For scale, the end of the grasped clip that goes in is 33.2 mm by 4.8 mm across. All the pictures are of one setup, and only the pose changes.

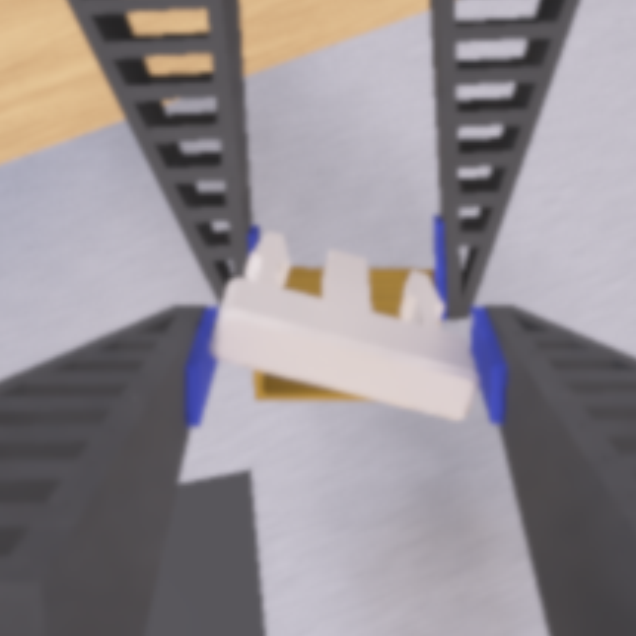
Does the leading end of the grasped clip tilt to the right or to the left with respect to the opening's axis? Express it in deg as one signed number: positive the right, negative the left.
-1.1
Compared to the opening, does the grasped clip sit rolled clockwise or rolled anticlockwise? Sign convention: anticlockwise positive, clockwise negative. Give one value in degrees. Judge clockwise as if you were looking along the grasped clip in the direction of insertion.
-15.6
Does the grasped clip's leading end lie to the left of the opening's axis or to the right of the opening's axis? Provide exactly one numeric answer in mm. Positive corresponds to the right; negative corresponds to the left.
-1.4
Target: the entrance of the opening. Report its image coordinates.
[349, 383]
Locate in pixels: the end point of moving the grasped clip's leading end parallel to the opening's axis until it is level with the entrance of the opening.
[345, 251]
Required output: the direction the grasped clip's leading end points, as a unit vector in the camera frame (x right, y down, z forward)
[-0.07, -0.22, 0.97]

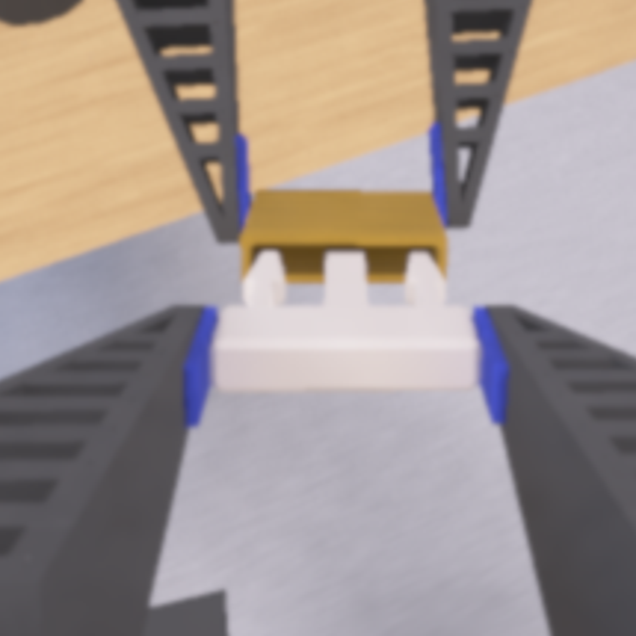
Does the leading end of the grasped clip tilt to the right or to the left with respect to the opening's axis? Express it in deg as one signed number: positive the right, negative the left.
0.0
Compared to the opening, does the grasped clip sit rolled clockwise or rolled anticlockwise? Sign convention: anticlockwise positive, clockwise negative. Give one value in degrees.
0.0
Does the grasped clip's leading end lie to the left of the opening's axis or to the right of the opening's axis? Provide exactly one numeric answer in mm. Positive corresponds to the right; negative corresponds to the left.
0.0
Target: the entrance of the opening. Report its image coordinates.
[344, 259]
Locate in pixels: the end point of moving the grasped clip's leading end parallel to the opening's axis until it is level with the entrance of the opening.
[344, 259]
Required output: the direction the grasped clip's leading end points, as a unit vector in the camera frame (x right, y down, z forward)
[-0.07, -0.22, 0.97]

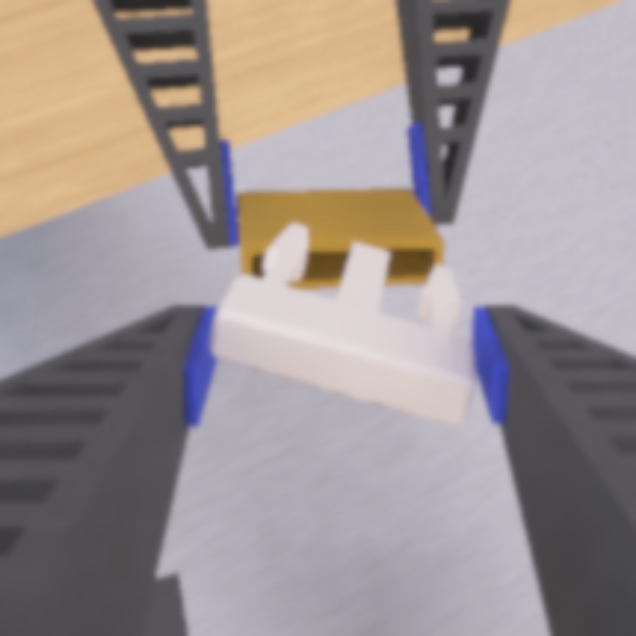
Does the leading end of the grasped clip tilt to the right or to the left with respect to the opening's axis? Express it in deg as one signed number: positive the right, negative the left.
12.7
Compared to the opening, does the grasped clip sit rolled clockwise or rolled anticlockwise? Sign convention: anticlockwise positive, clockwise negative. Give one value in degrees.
-14.4
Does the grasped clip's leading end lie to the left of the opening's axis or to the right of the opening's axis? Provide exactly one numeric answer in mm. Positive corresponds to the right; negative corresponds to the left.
4.4
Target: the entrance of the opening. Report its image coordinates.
[345, 265]
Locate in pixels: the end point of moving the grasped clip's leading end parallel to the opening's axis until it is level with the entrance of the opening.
[363, 245]
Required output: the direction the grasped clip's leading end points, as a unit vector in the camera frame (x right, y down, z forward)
[0.04, -0.27, 0.96]
